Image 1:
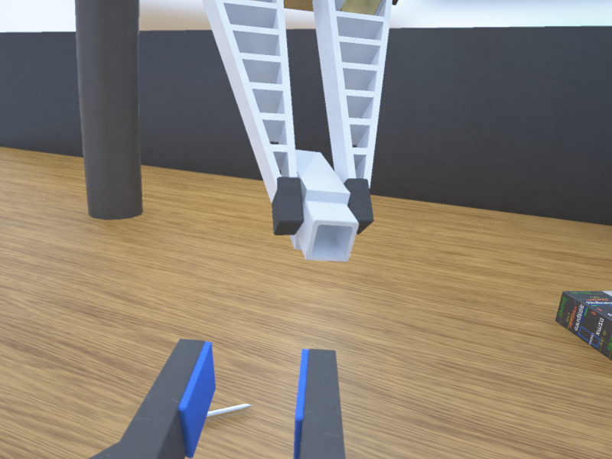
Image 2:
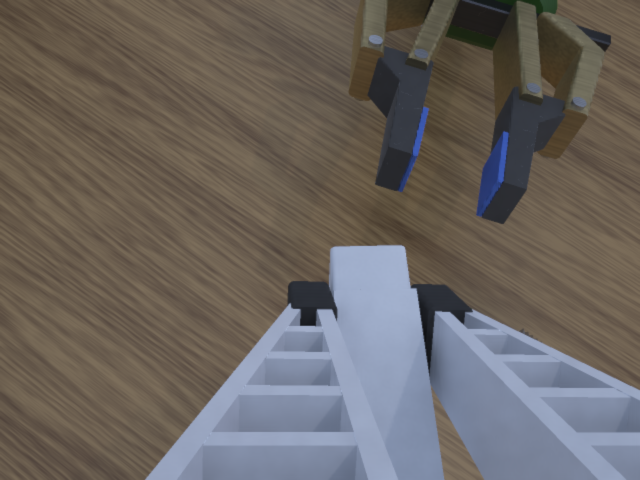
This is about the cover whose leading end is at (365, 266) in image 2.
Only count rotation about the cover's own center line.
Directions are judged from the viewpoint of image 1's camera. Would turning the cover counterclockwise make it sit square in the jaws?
yes

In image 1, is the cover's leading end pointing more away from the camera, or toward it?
toward
